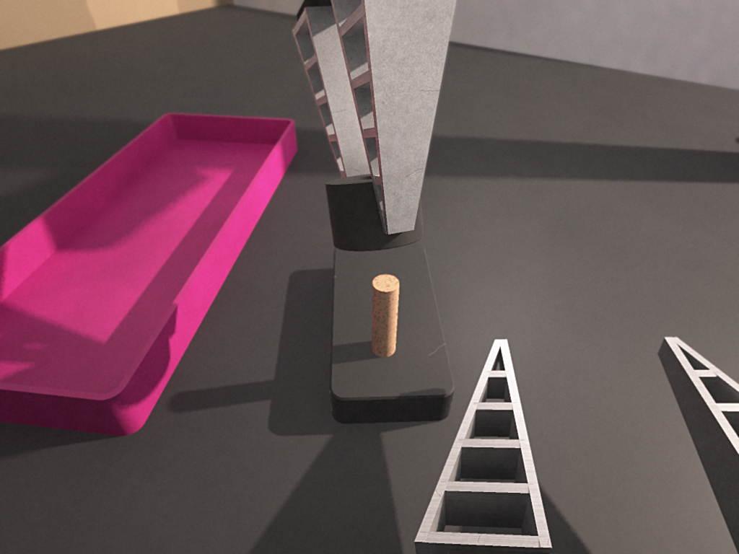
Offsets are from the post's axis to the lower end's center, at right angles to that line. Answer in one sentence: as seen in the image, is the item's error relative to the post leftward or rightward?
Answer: Its error is leftward.
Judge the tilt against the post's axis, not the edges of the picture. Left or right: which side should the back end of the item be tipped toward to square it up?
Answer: Right
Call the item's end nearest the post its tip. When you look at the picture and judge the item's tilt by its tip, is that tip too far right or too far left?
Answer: The tip is too far right.
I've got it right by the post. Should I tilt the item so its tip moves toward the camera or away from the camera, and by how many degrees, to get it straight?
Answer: Tip away from the camera, 22.7°
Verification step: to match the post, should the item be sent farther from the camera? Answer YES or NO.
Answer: NO
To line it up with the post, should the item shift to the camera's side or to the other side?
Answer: the camera's side
